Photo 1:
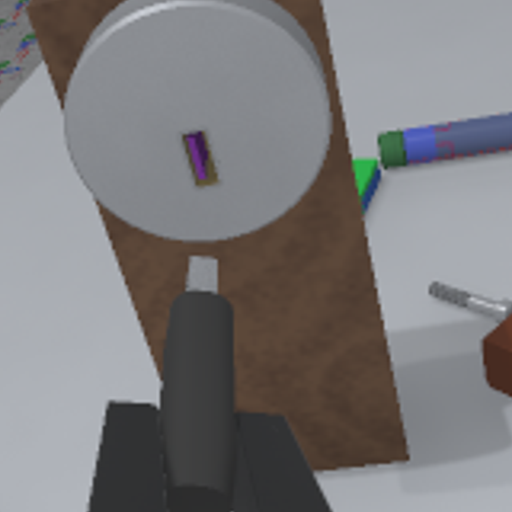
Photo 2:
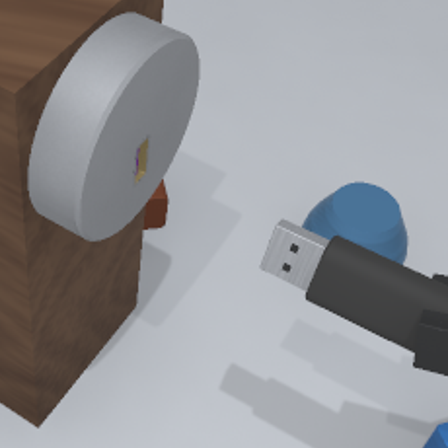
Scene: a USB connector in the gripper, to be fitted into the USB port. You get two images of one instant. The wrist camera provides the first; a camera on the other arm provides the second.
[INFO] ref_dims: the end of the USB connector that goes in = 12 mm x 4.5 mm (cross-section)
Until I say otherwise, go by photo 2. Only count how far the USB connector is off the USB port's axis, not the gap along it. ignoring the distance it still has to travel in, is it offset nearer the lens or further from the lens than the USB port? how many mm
further from the lens, 4 mm

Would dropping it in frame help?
No

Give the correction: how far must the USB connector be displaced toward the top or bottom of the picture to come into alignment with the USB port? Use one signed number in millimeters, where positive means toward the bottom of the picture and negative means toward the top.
-4 mm

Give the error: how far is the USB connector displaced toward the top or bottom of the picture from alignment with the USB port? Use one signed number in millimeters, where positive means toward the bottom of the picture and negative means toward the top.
+4 mm
